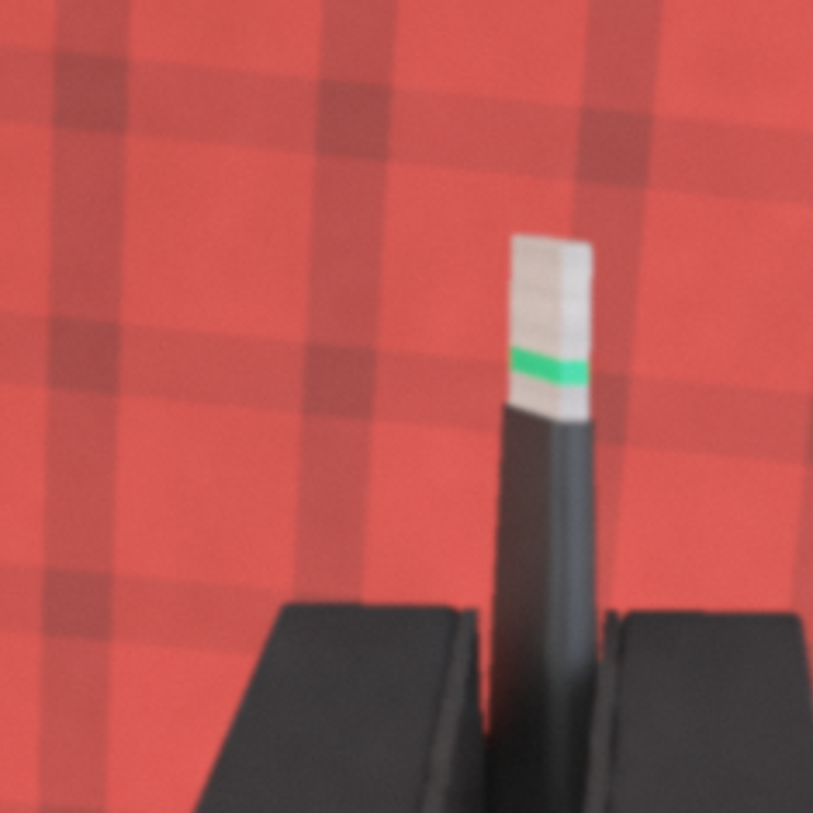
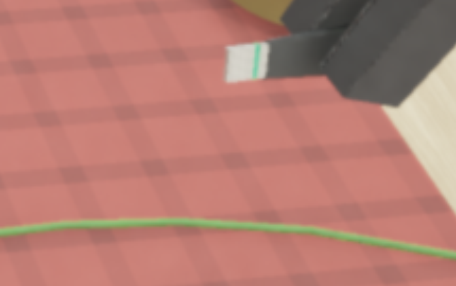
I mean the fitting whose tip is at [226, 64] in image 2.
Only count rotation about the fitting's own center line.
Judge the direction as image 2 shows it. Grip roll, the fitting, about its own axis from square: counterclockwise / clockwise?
counterclockwise

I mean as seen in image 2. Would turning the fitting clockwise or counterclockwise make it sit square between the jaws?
clockwise
